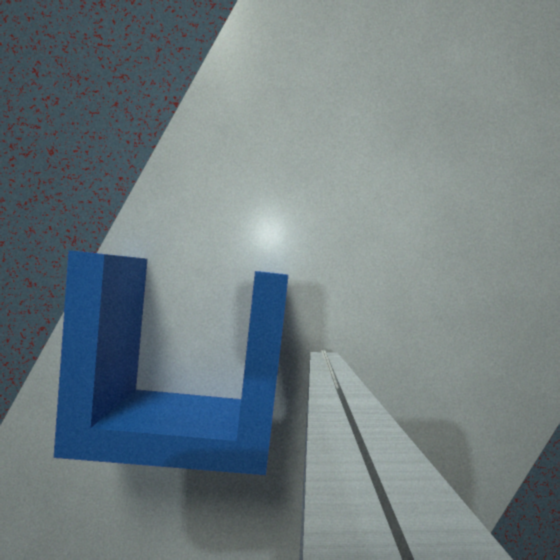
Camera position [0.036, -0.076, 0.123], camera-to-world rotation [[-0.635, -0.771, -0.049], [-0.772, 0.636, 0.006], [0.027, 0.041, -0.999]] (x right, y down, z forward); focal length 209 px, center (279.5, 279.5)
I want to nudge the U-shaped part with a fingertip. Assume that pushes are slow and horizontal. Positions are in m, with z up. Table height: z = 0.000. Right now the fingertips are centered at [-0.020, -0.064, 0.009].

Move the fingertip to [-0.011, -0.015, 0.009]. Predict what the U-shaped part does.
It slides, and turns clockwise by about 15° (seen from above).
